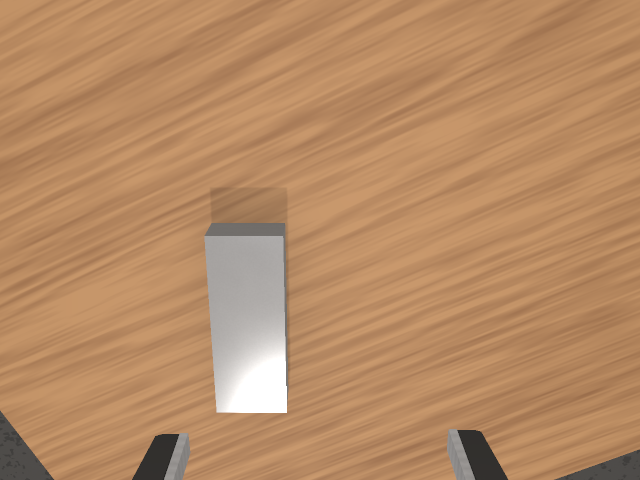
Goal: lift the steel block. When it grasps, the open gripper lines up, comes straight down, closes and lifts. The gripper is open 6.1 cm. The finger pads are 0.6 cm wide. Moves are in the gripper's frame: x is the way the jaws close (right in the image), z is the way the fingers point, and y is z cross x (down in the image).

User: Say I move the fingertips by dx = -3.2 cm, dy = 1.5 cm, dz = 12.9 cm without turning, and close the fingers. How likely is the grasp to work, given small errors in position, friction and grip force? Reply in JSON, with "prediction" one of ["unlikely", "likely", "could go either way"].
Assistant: {"prediction": "likely"}

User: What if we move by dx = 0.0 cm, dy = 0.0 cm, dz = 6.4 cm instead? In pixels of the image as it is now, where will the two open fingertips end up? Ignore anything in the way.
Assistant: (228, 317) and (405, 314)

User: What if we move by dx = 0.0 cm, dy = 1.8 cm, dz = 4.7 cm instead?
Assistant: (224, 390) and (411, 387)
